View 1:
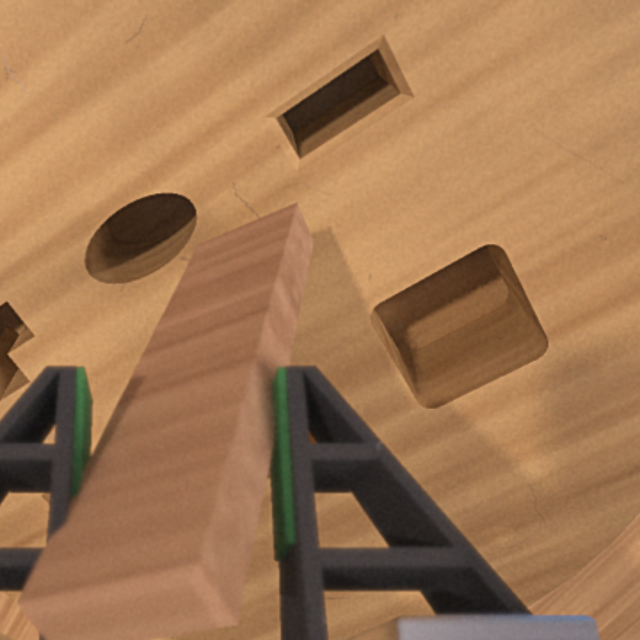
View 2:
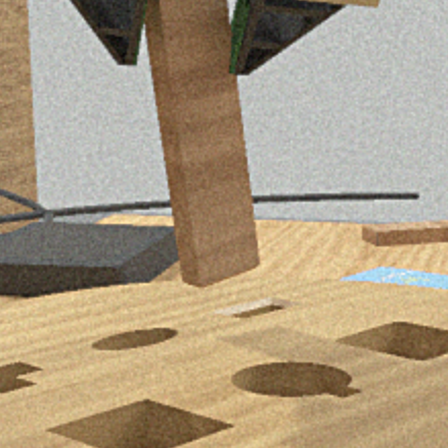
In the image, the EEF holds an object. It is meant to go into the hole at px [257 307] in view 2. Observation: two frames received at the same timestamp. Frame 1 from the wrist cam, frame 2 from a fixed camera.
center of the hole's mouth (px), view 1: (338, 107)
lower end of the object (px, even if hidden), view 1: (255, 240)
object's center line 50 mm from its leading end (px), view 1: (197, 404)
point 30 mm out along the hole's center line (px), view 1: (359, 141)
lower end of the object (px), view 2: (222, 276)
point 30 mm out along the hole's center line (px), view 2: (257, 189)
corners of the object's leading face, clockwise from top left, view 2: (188, 284), (241, 264), (255, 268), (201, 288)
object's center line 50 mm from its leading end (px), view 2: (192, 61)
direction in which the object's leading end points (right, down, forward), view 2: [0.10, 0.93, 0.36]
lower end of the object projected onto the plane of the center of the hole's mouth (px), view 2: (222, 328)
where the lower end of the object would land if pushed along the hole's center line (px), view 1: (255, 219)

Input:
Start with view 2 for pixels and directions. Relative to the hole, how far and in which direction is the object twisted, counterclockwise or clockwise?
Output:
It's twisted 7° clockwise.

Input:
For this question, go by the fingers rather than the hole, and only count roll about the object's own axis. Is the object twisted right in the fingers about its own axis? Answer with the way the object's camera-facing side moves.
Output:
yes

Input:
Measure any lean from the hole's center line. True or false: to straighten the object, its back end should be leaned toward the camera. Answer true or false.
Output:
false

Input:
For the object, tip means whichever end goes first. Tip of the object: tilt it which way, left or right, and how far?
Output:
6° to the left

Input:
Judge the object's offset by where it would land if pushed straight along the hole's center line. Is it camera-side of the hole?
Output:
Yes.

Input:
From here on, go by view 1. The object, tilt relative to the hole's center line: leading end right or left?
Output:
right

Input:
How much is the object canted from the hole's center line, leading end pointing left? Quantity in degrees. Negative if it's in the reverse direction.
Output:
-8
